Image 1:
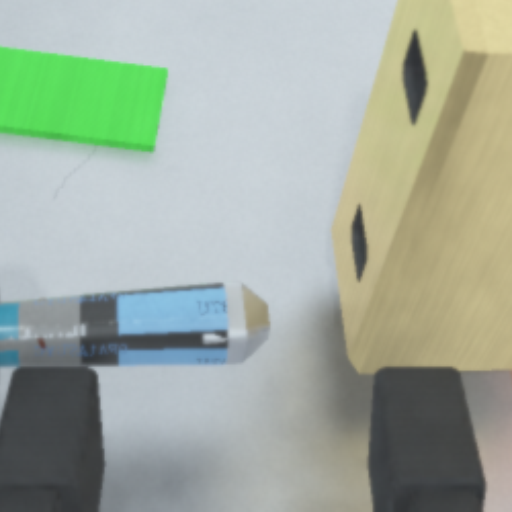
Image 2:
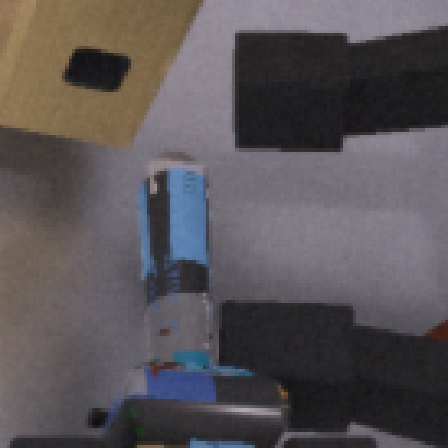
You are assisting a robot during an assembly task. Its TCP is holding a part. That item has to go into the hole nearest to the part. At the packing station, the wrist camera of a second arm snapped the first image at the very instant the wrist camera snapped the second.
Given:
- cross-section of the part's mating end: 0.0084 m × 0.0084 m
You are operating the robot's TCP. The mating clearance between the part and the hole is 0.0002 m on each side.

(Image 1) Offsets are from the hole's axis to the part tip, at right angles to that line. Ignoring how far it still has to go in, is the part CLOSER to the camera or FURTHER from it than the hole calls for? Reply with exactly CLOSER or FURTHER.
CLOSER
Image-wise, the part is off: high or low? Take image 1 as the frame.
Low
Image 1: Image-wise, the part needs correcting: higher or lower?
Higher
